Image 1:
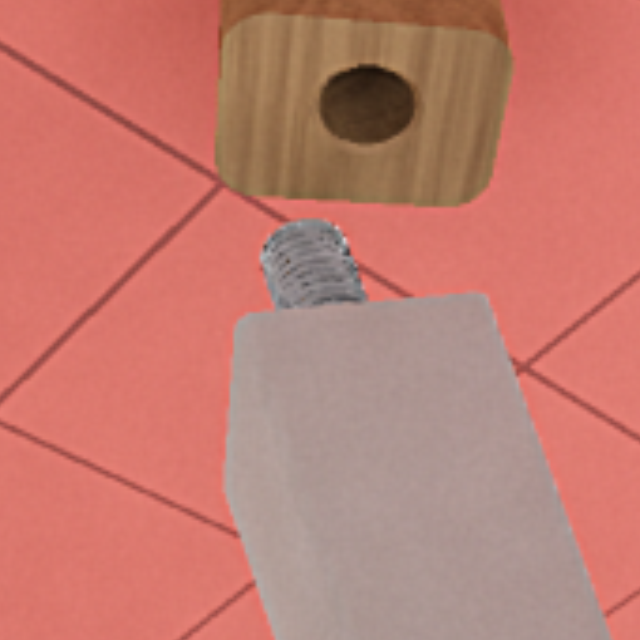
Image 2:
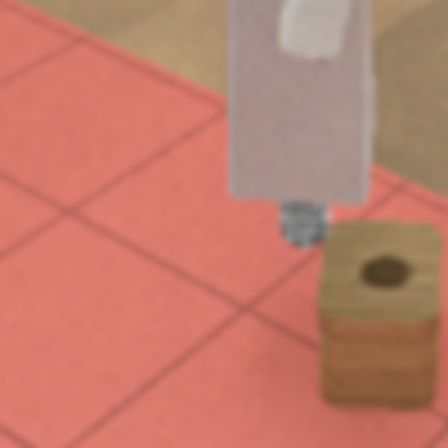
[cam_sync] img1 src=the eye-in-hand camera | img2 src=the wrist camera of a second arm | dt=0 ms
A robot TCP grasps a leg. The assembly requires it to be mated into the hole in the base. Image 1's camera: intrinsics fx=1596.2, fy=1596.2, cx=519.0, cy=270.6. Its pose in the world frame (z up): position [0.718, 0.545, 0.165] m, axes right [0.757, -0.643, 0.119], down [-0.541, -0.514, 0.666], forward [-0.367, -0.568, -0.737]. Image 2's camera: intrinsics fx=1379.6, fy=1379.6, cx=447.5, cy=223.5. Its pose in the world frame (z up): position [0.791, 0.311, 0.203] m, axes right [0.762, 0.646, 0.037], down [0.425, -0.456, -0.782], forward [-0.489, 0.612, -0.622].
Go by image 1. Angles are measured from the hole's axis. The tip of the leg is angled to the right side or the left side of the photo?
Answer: It is angled to the left side.
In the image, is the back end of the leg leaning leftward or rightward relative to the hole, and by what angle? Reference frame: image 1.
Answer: Rightward, 12°
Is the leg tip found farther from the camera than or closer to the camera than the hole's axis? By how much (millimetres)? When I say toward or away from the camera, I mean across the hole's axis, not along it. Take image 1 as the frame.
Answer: Farther, 16 mm
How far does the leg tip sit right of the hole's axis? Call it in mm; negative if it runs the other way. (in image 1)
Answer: -8
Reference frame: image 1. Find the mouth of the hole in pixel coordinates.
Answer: [367, 110]
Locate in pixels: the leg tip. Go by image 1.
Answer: [302, 250]
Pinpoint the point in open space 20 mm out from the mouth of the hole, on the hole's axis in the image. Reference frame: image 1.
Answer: [377, 230]
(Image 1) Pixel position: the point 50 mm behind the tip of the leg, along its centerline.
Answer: [426, 602]
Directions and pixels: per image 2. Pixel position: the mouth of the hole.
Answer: [385, 269]
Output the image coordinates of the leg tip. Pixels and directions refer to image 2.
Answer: [304, 231]
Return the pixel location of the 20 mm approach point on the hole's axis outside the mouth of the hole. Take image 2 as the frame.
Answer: [386, 189]
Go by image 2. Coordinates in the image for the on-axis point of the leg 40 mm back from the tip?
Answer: [301, 87]
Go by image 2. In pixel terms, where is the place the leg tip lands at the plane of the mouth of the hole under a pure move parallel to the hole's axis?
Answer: [305, 248]
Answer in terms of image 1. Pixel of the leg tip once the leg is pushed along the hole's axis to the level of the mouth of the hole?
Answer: [301, 224]
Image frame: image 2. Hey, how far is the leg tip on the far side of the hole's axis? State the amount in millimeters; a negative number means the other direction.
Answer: +7
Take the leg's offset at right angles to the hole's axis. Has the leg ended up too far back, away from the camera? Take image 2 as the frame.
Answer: Yes
